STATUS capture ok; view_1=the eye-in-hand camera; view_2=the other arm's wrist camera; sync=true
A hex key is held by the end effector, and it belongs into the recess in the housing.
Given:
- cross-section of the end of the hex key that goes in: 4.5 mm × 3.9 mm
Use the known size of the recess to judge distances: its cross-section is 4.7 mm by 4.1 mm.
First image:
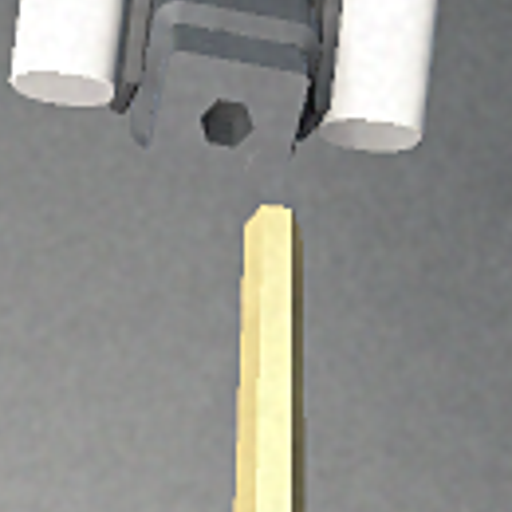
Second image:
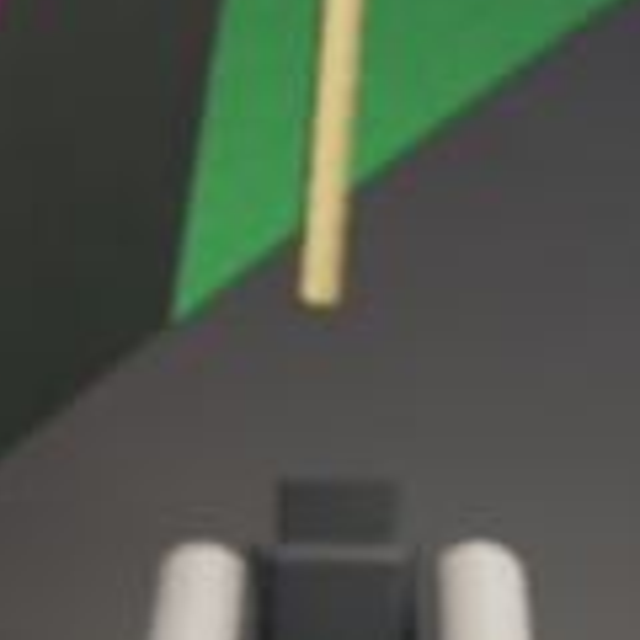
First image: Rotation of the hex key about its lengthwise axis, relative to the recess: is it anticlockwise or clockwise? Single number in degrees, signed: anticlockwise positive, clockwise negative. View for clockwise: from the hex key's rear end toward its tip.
6
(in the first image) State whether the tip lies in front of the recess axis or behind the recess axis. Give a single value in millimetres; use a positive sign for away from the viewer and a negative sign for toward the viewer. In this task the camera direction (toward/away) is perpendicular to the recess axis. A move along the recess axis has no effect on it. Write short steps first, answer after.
The first image: tip at (273, 227), recess at (227, 123)
The second image: tip at (314, 306), recess at (341, 484)
Let g be the gap along the axis, d the offset away from the first image's camera, and s the offset to the right in the first image
s ≈ 3.0 mm
In the first image it looks 8.4 mm out along the axis: 0.4 g + 0.92 d - 0.02 s = 8.4
In the second image it looks 18.2 mm out along the axis: 1.0 g - 0.07 d + 0.02 s = 18.2
Solving: g = 18.2 mm, d = 1.3 mm
=> 1.3
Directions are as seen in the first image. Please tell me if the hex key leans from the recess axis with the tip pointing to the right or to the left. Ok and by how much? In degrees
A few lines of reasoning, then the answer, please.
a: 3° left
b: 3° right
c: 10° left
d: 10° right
Tip at (273, 227)
30 mm back along its center line: (271, 435)
If it were straight, that would be at (295, 427)
The difference has a component of 25.2 px to the left
At about 14.99 px/mm, that's 25.2 / 14.99 = 1.7 mm
Its rear end leans asin(1.7 / 30) = 3° that way, so its tip points to the right
=> b
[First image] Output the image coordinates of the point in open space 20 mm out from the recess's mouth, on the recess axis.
(235, 228)
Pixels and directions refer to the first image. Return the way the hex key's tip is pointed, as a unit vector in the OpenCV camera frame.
[0.06, -0.54, 0.84]
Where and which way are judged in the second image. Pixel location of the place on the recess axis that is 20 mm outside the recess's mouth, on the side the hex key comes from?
(345, 290)
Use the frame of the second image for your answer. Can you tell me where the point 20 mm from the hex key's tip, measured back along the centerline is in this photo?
(328, 123)
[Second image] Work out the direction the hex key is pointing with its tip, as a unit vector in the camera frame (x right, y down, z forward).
[-0.07, 1.00, -0.04]
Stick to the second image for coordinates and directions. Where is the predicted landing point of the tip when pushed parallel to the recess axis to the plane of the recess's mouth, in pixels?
(310, 483)
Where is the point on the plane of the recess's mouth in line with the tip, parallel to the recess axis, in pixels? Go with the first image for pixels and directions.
(263, 132)
